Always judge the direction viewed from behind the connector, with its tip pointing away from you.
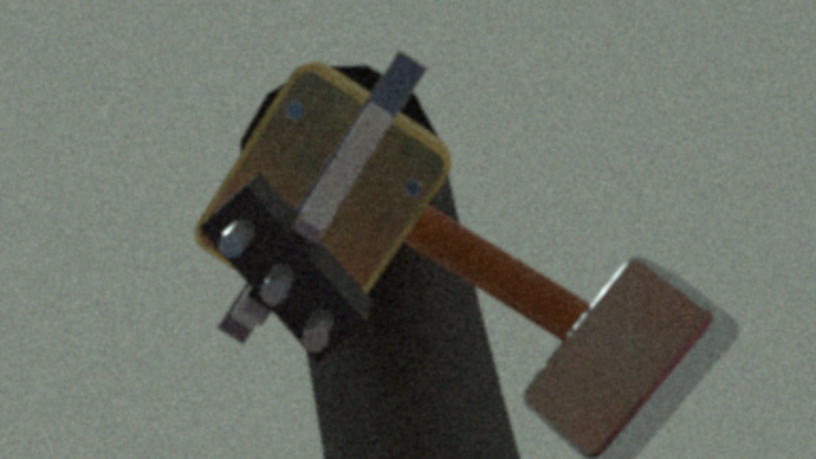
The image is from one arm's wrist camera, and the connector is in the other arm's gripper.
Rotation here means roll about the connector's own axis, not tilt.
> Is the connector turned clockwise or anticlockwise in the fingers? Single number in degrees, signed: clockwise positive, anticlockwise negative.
-16
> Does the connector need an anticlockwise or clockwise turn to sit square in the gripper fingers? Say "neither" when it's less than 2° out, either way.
Clockwise
